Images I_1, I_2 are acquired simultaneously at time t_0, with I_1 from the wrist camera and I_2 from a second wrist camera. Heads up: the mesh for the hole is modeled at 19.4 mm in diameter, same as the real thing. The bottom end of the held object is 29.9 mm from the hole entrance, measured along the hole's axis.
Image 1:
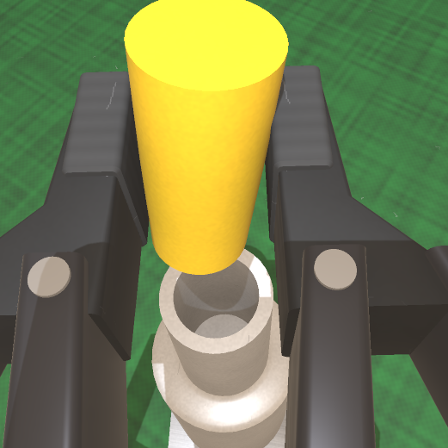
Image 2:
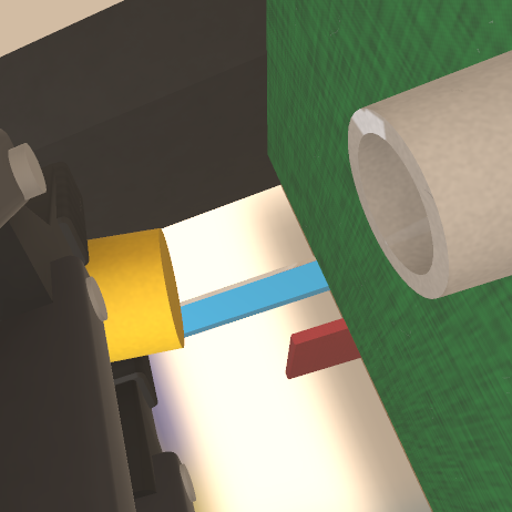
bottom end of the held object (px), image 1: (199, 232)
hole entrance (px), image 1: (216, 294)
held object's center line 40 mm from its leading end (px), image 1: (206, 51)
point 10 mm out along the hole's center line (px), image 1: (213, 277)
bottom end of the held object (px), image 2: (172, 287)
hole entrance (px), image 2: (392, 204)
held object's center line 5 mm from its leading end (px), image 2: (137, 293)
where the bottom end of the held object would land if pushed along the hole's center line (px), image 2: (392, 211)
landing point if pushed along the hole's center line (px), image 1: (210, 293)

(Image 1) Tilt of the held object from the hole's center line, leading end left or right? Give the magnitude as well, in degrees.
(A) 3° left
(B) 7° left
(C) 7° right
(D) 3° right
B

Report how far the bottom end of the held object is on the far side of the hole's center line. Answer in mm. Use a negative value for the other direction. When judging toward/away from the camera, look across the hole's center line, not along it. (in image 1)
0.6

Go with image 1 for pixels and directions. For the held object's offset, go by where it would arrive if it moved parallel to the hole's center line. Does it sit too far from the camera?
Yes.

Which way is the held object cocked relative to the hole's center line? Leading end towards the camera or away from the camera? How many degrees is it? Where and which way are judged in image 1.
towards, 7°

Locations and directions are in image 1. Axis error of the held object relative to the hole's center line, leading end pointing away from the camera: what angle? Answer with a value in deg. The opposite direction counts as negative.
-7
